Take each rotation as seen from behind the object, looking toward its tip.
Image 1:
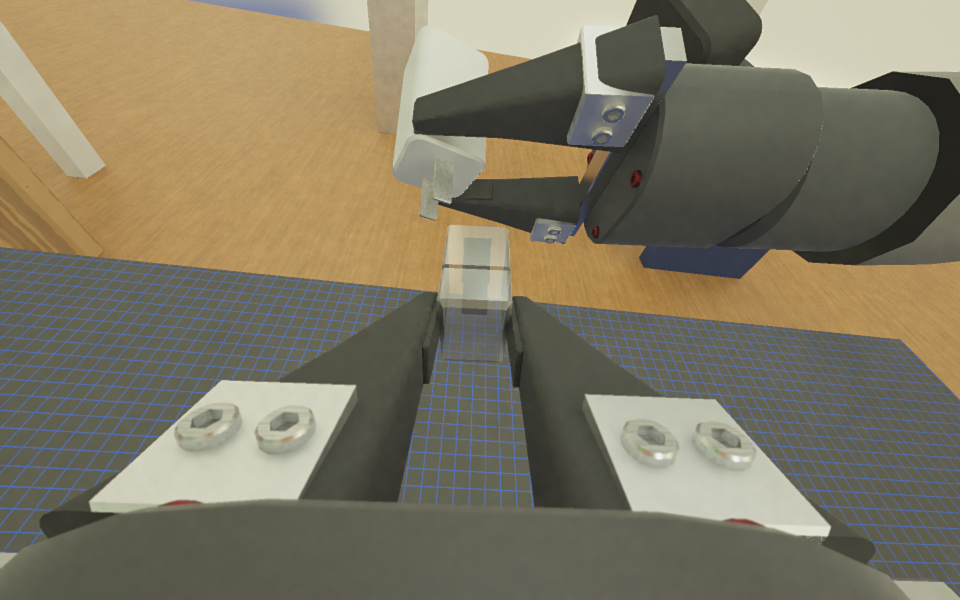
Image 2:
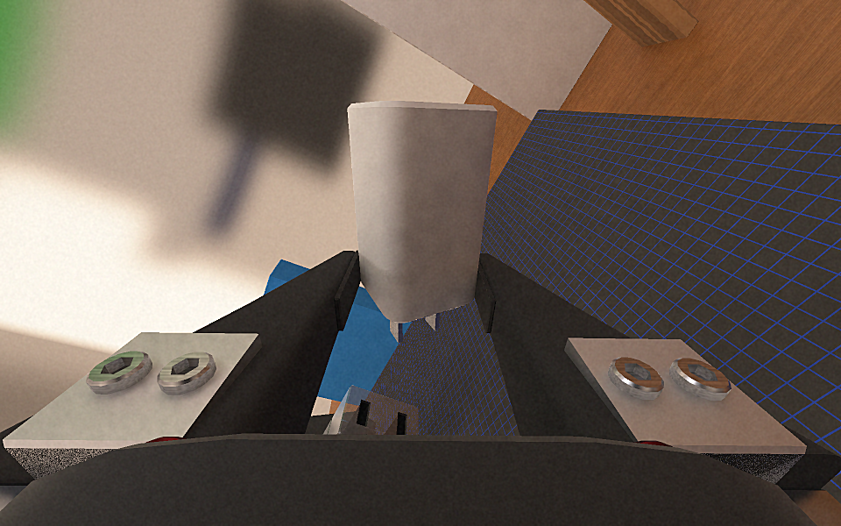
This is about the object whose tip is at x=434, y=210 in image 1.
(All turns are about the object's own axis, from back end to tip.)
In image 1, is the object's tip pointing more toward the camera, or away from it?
Toward
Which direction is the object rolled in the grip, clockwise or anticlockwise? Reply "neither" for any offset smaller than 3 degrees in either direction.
Anticlockwise
